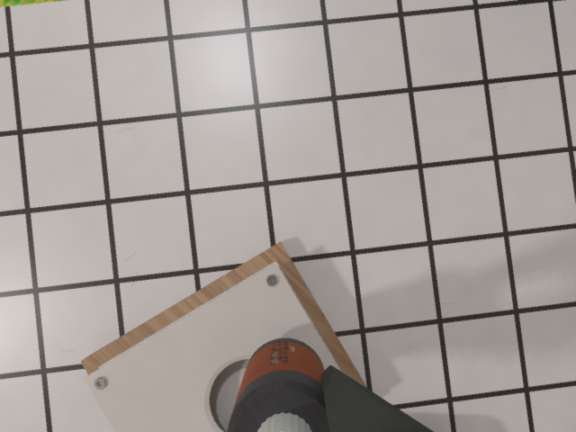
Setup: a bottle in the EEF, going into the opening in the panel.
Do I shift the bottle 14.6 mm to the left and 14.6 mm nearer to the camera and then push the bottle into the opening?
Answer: No. That move goes the wrong way. Move the bottle 14.6 mm to the left and 14.6 mm further from the camera. Then guide it straight in.
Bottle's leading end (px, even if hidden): (285, 377)
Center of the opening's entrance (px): (250, 400)
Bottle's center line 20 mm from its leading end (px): (285, 394)
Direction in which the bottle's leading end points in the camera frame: [-0.01, 0.06, 1.00]
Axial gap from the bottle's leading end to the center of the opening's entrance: 10.6 mm
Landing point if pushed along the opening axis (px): (284, 369)
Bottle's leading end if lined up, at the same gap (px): (248, 411)
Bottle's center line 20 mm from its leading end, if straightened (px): (286, 396)
